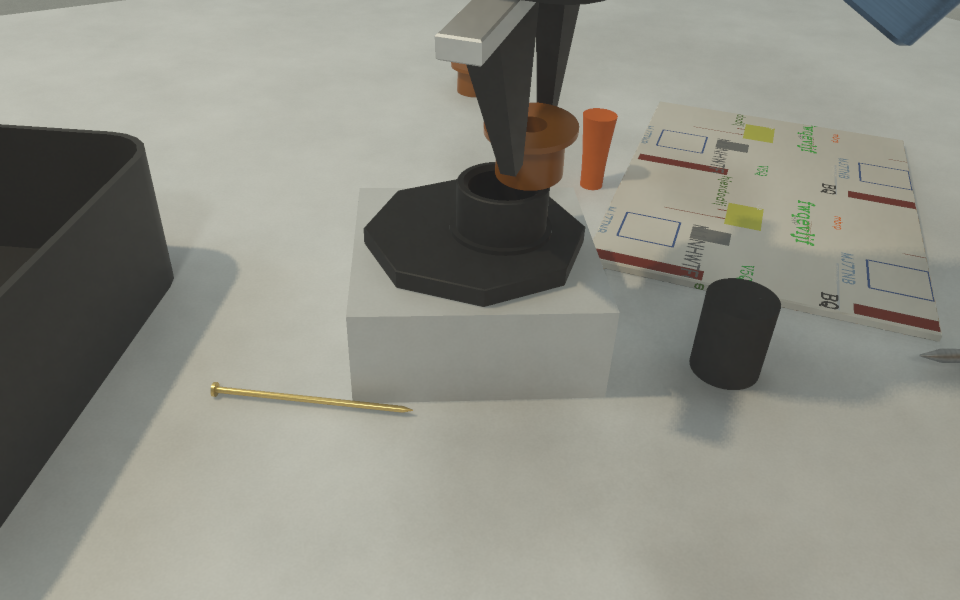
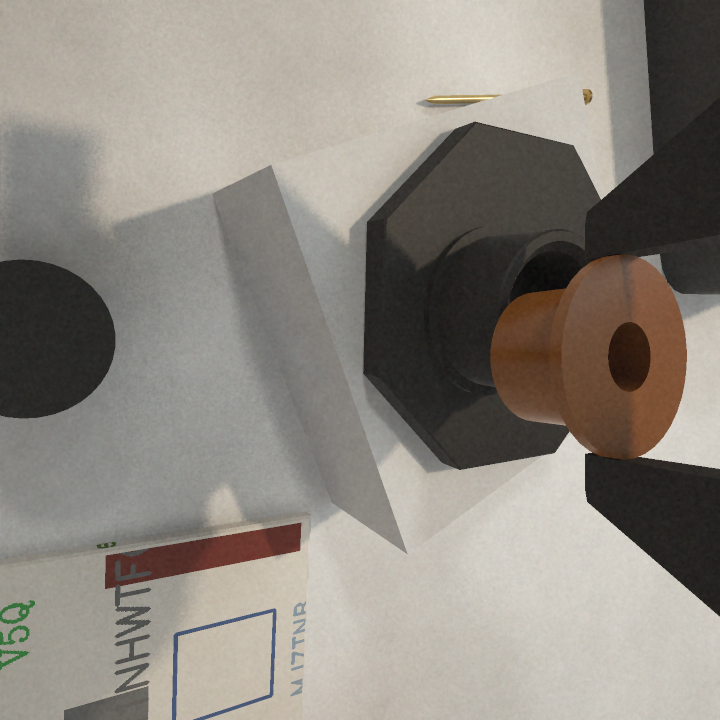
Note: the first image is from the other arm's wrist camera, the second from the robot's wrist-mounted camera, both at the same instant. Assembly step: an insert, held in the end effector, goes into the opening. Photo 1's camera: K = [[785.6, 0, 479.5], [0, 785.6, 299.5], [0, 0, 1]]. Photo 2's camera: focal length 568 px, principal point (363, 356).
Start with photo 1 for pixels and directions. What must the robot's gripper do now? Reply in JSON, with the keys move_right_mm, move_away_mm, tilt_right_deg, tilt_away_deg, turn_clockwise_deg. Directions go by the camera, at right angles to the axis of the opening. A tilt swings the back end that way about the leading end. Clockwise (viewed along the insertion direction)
{"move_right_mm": -7.9, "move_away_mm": -5.4, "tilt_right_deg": 2, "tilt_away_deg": 6, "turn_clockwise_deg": 0}
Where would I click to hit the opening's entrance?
(503, 181)
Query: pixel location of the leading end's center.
(529, 172)
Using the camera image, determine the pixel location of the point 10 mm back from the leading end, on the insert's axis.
(530, 144)
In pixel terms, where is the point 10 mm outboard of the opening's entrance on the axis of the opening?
(505, 152)
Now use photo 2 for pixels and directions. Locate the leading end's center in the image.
(537, 356)
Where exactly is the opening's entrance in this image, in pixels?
(559, 314)
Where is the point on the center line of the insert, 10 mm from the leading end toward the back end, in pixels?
(588, 356)
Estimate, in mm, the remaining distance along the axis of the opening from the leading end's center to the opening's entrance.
1.3 mm
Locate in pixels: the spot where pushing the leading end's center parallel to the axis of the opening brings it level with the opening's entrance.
(532, 356)
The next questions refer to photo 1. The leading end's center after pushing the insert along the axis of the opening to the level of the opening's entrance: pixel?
(528, 175)
